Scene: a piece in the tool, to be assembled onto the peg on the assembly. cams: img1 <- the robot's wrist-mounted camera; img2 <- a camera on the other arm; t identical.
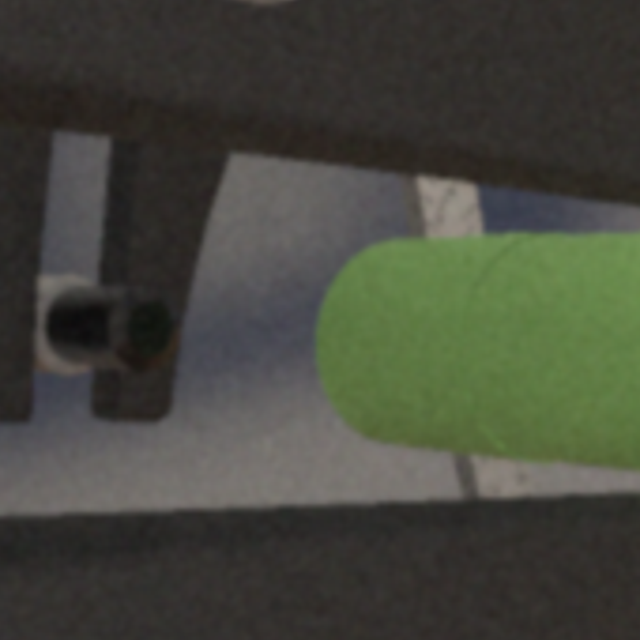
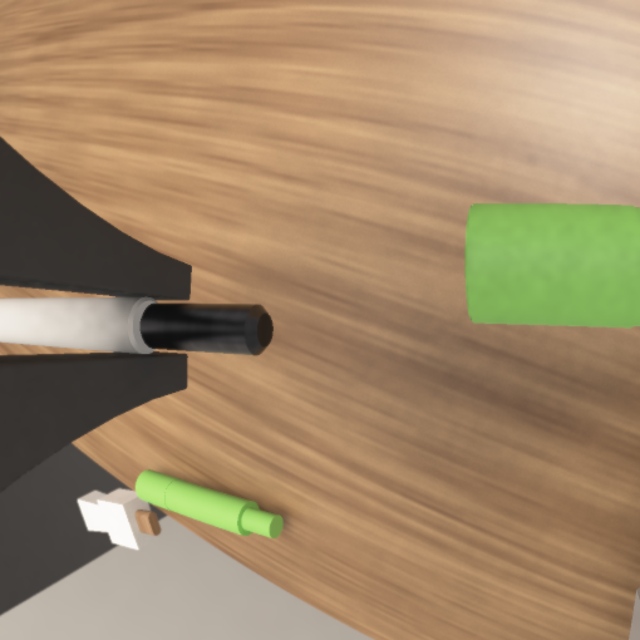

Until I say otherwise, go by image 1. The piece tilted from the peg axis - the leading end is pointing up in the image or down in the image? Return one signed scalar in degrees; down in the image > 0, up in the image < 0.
0
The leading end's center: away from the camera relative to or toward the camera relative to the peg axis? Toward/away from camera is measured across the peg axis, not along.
Away
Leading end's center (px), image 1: [398, 342]
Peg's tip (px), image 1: [150, 328]
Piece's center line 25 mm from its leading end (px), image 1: [589, 350]
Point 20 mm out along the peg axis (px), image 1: [240, 332]
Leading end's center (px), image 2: [472, 263]
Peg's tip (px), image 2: [265, 330]
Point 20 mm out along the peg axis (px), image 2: [399, 335]
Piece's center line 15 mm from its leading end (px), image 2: [588, 265]
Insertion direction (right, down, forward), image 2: [-0.95, -0.04, 0.31]
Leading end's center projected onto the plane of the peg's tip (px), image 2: [269, 263]
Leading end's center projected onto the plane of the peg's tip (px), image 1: [243, 334]
